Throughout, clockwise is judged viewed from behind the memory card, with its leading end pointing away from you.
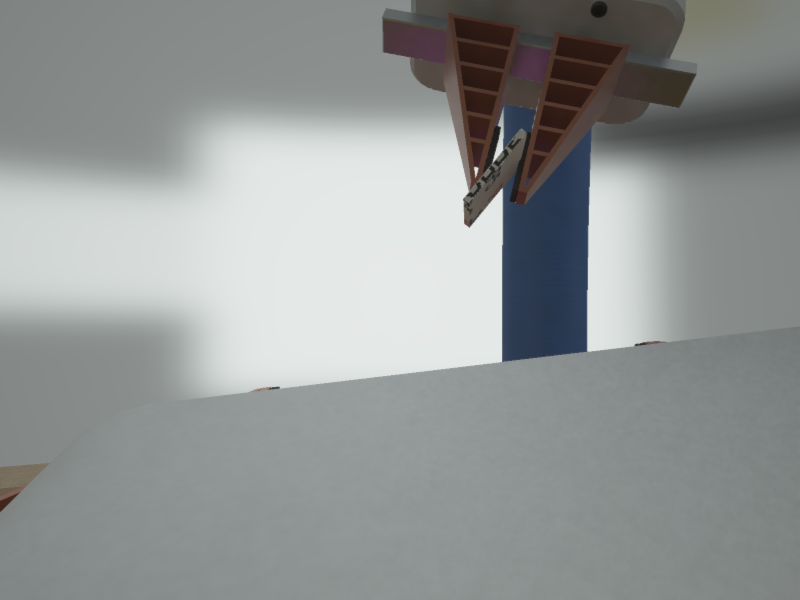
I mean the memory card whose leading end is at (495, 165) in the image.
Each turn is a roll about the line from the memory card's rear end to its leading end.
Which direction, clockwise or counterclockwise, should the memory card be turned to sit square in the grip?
clockwise
